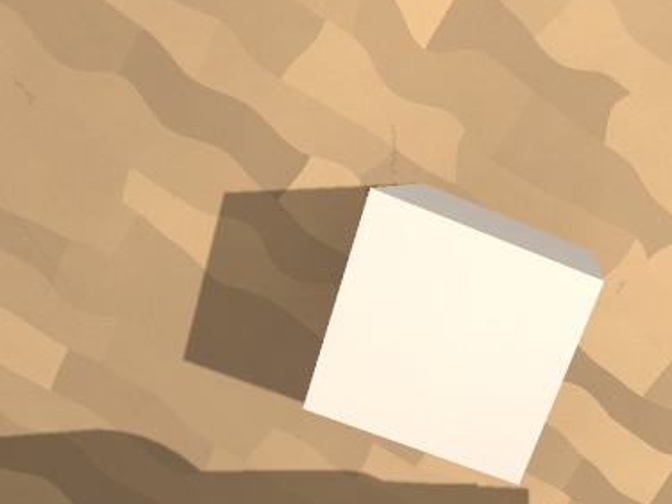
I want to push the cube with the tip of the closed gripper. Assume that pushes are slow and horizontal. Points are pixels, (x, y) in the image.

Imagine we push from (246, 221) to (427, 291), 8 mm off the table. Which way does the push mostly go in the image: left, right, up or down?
right

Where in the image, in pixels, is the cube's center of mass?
(466, 319)

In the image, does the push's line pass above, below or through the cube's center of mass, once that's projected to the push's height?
Through it

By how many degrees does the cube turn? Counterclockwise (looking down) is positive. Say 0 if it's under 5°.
0
